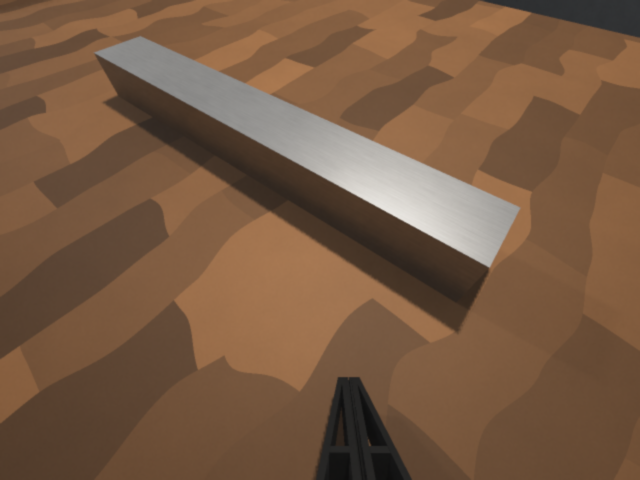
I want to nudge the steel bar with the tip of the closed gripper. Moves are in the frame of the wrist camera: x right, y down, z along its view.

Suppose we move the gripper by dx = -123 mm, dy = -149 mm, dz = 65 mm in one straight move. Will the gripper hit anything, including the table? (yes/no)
no
